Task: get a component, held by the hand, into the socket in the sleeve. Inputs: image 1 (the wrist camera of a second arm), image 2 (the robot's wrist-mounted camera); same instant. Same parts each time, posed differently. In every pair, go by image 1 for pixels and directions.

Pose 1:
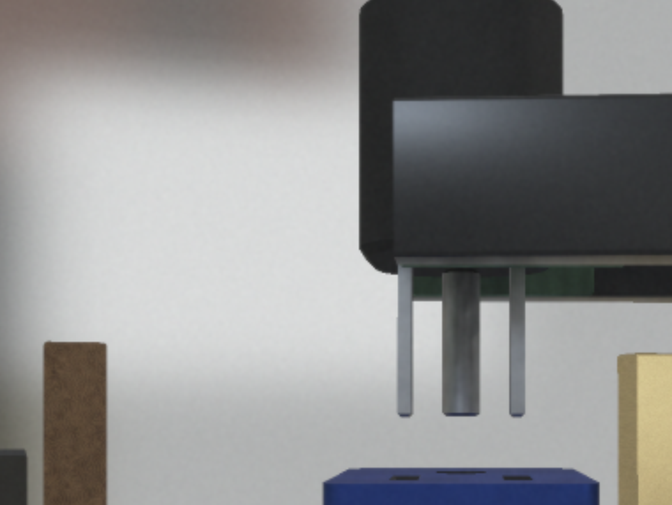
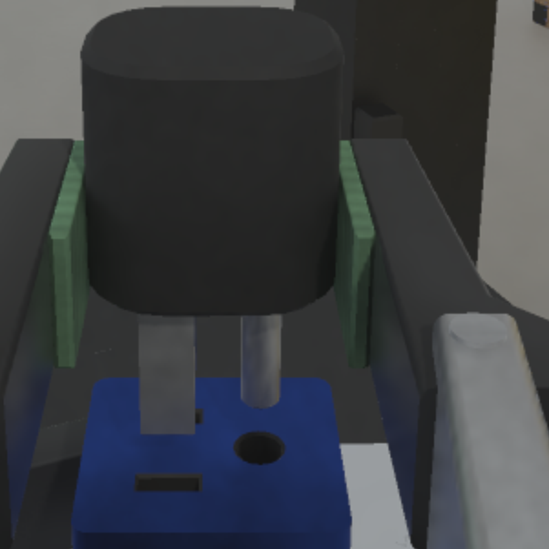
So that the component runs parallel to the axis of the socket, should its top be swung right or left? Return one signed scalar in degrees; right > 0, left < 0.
0
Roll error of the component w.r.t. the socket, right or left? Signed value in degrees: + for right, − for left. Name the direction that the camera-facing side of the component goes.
0
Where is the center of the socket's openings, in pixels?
[461, 475]

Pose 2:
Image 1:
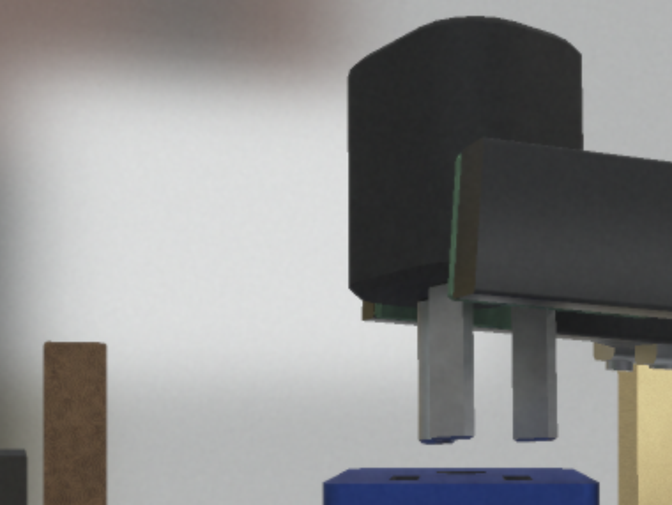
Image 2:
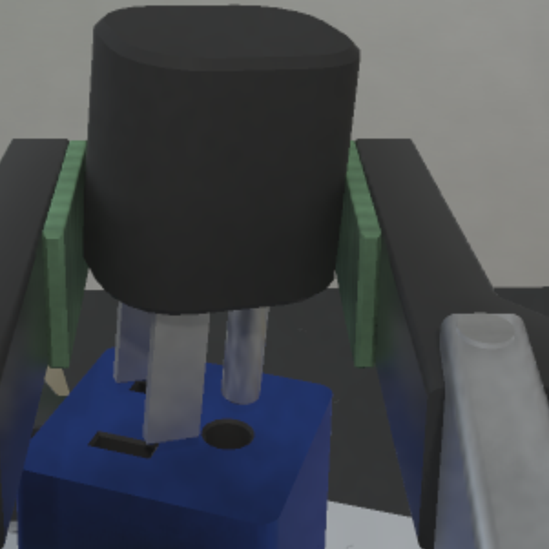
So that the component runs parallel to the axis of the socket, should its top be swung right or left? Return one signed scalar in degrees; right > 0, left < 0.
1
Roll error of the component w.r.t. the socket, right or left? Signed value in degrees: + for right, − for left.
39
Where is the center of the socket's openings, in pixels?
[461, 475]
